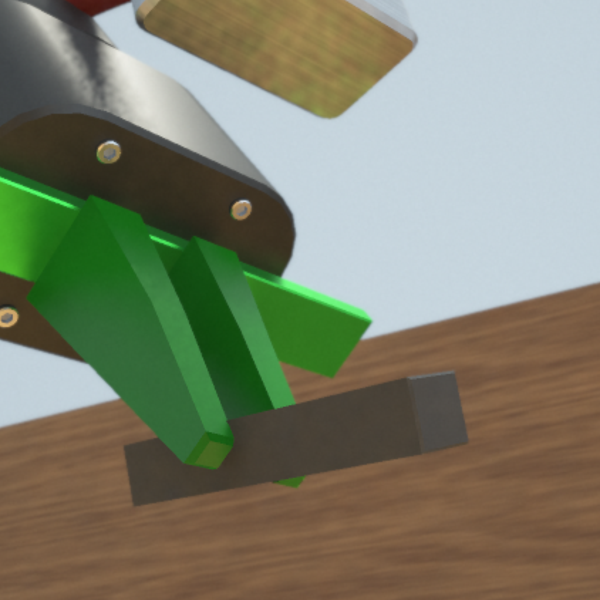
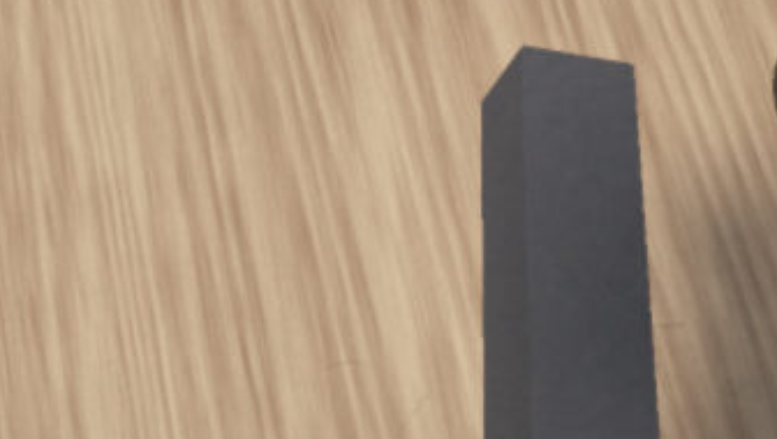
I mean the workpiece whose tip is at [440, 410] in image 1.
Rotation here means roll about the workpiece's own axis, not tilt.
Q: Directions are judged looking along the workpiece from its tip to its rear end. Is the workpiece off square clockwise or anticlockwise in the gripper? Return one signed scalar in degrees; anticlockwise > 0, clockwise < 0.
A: 18.4
